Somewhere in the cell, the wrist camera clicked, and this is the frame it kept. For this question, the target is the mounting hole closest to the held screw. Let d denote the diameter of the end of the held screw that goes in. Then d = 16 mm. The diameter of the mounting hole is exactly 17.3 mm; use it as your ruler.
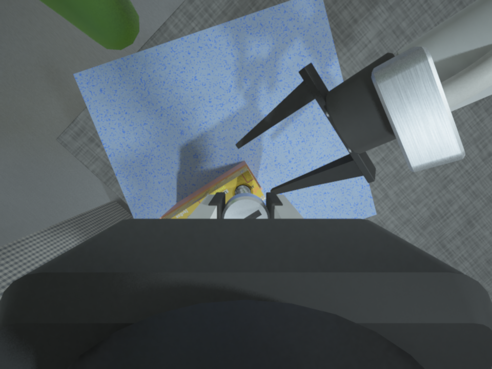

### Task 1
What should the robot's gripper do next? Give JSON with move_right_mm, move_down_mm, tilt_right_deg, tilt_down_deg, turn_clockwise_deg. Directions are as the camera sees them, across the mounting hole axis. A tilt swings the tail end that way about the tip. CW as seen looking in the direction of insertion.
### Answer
{"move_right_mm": 0.0, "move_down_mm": 0.3, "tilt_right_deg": 0, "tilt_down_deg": 0, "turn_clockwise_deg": 0}
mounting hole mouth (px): [242, 193]
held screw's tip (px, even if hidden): [242, 192]
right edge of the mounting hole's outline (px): [251, 192]
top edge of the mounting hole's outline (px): [242, 184]
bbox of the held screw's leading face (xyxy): [235, 185, 250, 199]
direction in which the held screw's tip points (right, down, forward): [-0.03, -0.14, 0.99]
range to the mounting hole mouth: 22.9 cm
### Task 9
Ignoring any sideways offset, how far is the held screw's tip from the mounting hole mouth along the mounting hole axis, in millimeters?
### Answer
Hard to tell from nearly end-on: probably 0 to 10 mm. A look from the side would help.
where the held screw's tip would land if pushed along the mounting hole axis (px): [242, 192]
